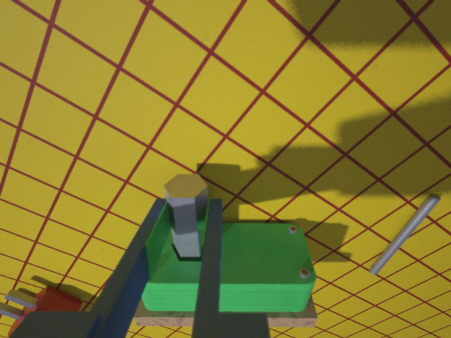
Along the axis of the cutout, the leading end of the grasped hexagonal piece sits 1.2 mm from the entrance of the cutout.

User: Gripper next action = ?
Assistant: It's lined up and straight, so guide it straight in.
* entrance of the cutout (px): (192, 245)
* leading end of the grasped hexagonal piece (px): (191, 243)
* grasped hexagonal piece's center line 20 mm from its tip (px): (188, 214)
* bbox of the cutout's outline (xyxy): [172, 230, 212, 260]
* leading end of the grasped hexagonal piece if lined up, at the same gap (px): (192, 243)
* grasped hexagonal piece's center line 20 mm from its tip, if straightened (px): (188, 214)
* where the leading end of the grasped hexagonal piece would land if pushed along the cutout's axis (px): (192, 244)
